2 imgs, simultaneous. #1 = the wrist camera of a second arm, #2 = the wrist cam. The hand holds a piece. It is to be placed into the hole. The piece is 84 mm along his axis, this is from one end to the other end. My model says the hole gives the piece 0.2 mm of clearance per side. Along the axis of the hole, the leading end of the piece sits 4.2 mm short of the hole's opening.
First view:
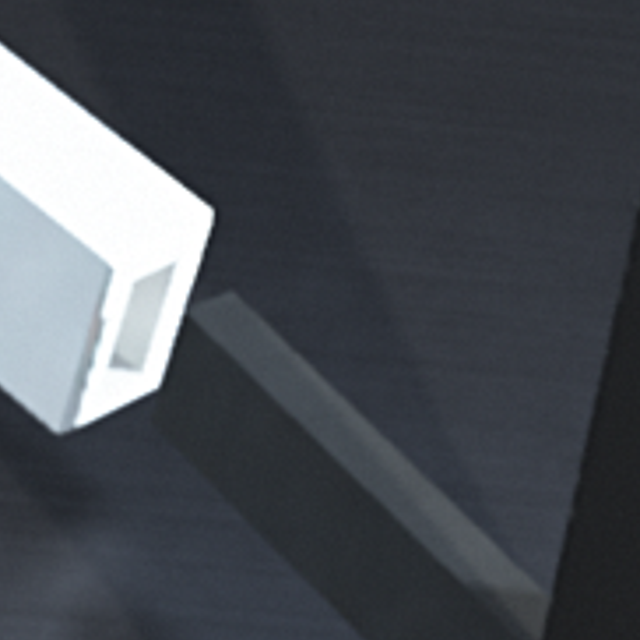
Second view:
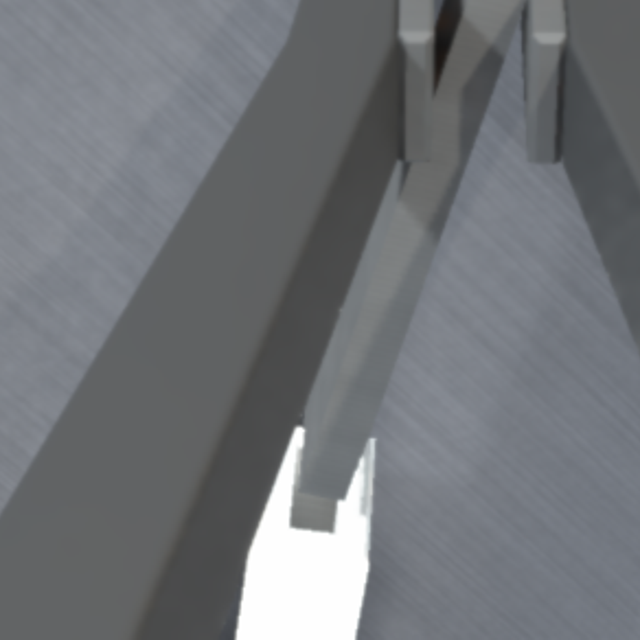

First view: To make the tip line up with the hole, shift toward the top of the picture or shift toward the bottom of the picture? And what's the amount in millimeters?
down, 0.6 mm
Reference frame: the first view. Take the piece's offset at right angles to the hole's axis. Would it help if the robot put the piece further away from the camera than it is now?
Yes
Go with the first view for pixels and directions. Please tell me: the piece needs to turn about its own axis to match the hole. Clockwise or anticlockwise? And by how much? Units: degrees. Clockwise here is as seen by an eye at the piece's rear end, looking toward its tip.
clockwise, 0.9°
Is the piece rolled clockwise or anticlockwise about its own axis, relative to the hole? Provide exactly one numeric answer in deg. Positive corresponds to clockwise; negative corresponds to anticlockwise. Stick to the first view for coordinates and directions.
-0.9
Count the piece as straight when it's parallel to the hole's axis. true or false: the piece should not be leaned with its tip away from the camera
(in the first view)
true
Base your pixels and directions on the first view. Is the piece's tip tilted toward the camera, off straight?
No.
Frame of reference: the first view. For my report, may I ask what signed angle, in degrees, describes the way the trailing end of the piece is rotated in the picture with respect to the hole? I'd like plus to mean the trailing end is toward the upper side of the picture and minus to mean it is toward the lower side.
-4.7°
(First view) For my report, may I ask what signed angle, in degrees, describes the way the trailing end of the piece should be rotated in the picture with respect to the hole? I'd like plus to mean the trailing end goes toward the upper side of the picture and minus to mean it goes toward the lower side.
+4.7°
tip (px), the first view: (190, 357)
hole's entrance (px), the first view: (137, 328)
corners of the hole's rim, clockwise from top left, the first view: (131, 280), (180, 256), (143, 374), (96, 398)
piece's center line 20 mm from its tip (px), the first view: (407, 572)
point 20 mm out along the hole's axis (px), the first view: (380, 526)
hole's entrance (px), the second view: (318, 488)
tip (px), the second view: (324, 455)
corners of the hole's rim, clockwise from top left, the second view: (296, 443), (347, 450), (341, 535), (287, 528)
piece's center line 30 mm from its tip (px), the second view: (434, 140)
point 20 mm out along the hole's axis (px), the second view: (353, 283)
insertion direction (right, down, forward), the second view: [-0.15, 0.85, 0.51]
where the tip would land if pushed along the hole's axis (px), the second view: (317, 497)
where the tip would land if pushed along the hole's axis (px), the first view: (141, 317)
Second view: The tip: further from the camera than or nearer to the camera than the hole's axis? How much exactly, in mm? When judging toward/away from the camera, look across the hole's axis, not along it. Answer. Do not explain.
nearer, 0.9 mm
